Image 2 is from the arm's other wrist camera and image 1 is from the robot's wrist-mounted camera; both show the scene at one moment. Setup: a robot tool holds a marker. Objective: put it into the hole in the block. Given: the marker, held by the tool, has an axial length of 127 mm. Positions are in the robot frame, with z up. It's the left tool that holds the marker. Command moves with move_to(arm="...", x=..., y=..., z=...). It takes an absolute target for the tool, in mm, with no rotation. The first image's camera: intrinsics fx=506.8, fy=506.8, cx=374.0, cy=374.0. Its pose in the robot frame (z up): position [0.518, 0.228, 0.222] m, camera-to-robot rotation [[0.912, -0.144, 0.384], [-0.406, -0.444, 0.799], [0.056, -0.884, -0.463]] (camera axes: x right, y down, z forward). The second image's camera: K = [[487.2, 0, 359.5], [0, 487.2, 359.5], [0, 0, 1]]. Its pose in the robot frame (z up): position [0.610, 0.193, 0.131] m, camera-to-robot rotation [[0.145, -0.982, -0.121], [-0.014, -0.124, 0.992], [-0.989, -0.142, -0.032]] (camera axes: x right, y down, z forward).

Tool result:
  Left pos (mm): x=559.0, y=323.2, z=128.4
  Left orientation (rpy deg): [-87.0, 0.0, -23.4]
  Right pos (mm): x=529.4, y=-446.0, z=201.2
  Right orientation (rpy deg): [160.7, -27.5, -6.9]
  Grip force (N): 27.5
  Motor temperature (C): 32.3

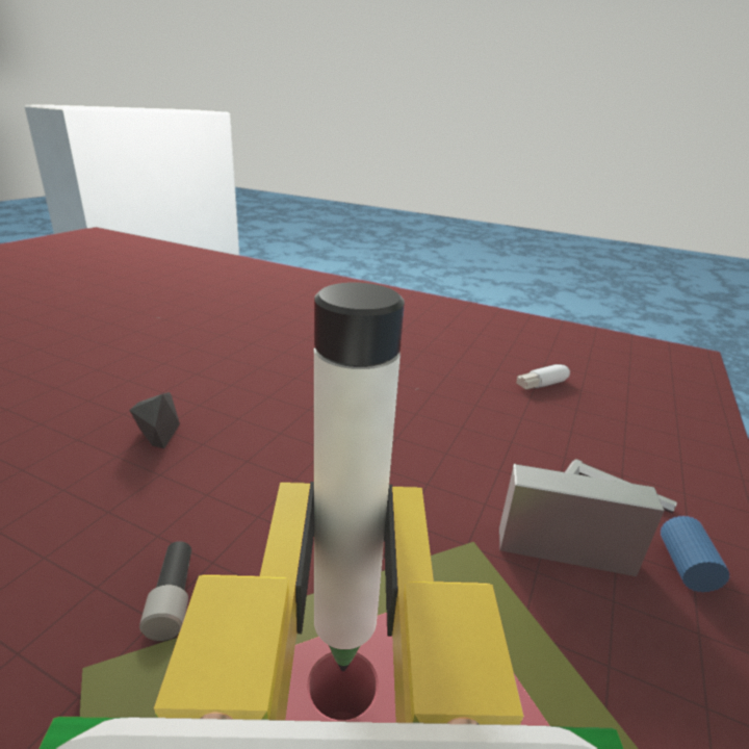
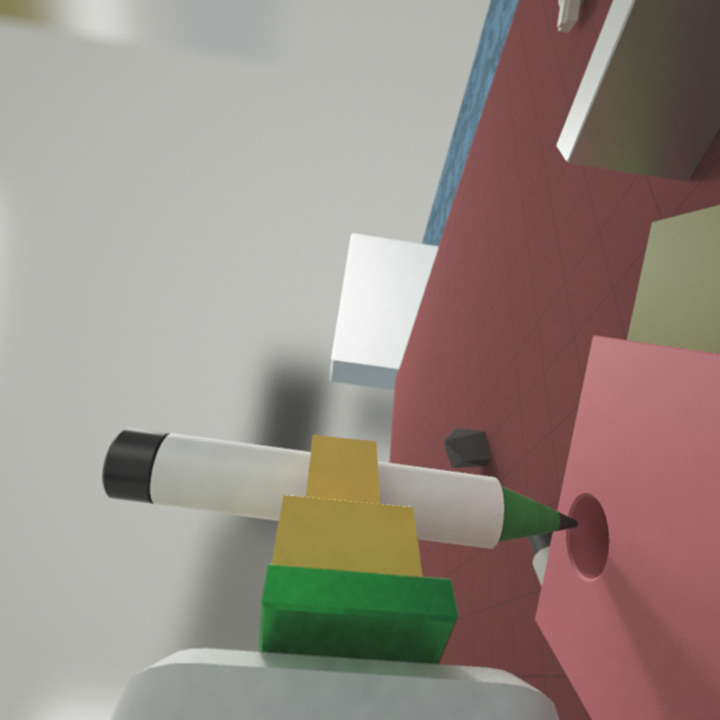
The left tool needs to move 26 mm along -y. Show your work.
Now at x=559.0, y=323.2, z=128.4
Move by x=0.0, y=-26.0, z=0.0
x: 559.0 + 0.0 = 559.0
y: 323.2 - 26.0 = 297.2
z: 128.4 + 0.0 = 128.4
Answer: move_to(arm="left", x=559.0, y=297.2, z=128.4)

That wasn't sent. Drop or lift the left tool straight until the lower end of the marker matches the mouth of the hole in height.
move_to(arm="left", x=559.0, y=323.2, z=127.2)
